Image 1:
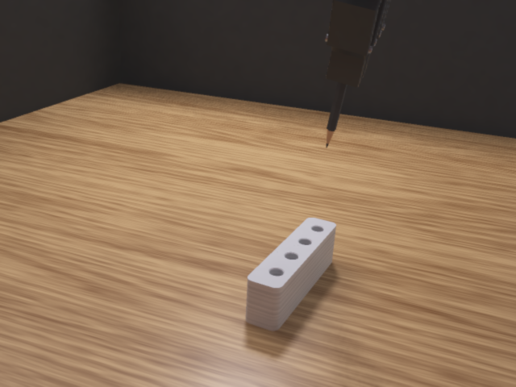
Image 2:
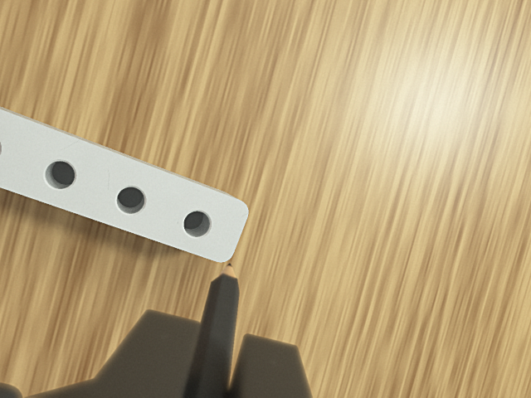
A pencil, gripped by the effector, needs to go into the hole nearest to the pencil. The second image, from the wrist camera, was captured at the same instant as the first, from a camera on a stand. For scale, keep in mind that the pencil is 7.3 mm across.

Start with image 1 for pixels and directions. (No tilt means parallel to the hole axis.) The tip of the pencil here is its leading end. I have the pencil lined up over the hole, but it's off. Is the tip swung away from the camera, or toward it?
Away from the camera.
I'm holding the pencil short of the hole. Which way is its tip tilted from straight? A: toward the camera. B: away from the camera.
B
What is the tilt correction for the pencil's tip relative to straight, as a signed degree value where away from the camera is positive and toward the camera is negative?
-13°
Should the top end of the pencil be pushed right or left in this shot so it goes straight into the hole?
Left.
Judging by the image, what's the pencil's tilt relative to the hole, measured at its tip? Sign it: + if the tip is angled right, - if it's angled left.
-7°
